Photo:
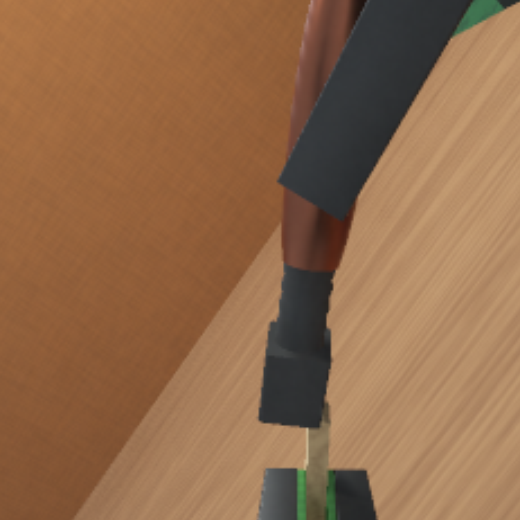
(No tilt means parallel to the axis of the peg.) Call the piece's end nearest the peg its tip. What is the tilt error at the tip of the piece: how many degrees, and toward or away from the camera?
2° toward the camera

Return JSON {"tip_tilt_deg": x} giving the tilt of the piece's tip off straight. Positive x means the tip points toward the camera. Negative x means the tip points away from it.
{"tip_tilt_deg": 2}

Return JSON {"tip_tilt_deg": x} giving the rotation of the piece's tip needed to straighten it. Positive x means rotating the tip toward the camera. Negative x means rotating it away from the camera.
{"tip_tilt_deg": -2}

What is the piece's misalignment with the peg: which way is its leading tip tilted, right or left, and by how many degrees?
Left, 6 degrees

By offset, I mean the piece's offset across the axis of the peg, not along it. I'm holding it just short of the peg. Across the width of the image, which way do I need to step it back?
To the right.

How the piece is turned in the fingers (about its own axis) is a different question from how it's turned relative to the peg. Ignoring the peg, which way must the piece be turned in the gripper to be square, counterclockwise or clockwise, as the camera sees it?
It must be turned clockwise in the gripper.
